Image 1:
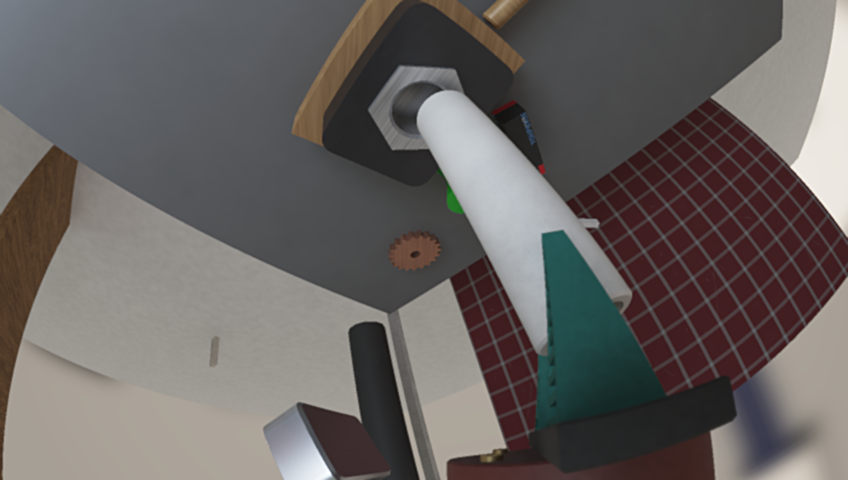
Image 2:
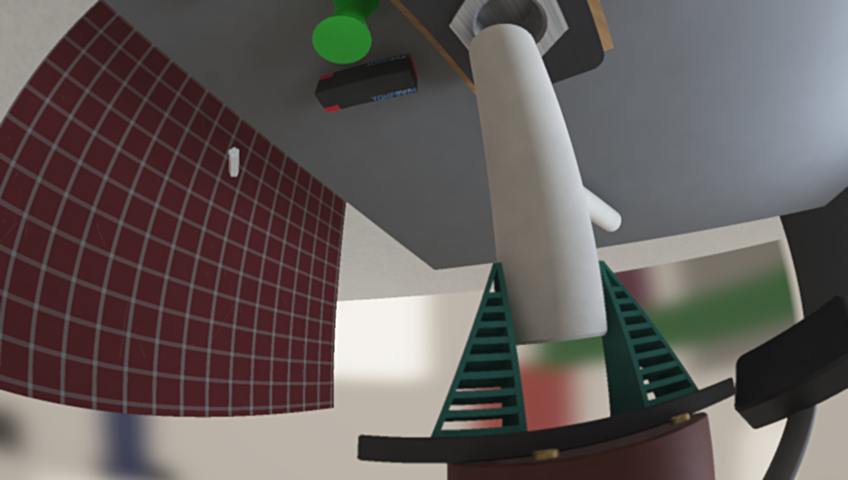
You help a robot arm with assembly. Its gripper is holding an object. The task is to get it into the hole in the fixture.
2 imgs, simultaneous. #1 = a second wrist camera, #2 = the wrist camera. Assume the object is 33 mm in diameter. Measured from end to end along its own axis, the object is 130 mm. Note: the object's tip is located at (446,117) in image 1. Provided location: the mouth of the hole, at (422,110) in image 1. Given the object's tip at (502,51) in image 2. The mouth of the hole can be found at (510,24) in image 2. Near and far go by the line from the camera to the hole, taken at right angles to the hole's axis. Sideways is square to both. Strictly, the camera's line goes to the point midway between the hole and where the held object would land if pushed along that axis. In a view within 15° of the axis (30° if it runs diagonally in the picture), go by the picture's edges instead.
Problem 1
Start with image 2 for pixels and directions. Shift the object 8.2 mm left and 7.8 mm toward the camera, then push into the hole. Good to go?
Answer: Not yet. That move goes the wrong way. Tilt the object's back end 3° toward the camera, pivoting on its leading end. Shift the object 8.2 mm right and 7.8 mm toward the camera. Then push it straight in.
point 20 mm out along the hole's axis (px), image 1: (430,127)
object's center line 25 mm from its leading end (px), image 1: (462,139)
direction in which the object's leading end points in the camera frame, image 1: [-0.28, -0.71, 0.65]
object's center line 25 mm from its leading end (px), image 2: (512,84)
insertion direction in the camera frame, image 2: [-0.01, -0.93, 0.38]
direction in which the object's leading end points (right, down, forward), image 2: [-0.02, -0.94, 0.33]
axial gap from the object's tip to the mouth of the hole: 9.6 mm
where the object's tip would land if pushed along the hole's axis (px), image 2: (499,40)
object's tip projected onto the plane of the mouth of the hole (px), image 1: (441,110)
